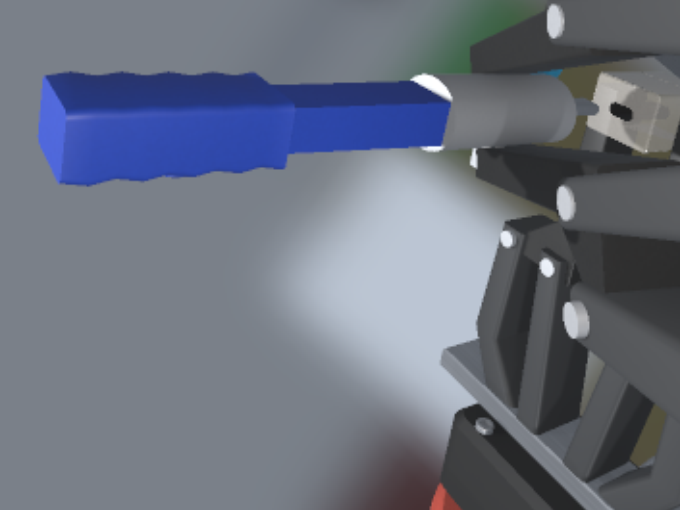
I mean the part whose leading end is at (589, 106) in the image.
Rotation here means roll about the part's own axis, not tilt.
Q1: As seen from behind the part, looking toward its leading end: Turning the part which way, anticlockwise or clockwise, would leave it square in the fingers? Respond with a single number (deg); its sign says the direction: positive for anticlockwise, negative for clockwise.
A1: 23

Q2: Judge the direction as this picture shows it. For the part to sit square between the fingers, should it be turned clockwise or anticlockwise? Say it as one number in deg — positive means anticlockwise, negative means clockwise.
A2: 23
